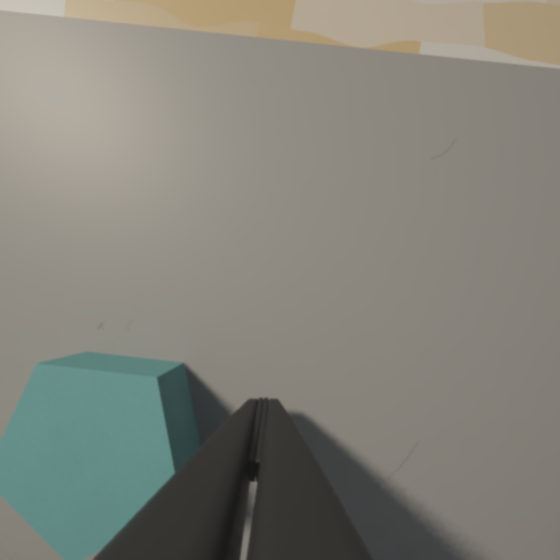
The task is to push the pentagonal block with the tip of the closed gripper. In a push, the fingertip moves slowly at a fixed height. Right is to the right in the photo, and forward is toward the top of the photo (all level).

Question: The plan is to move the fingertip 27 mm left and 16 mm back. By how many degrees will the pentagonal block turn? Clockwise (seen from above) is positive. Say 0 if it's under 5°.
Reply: 27
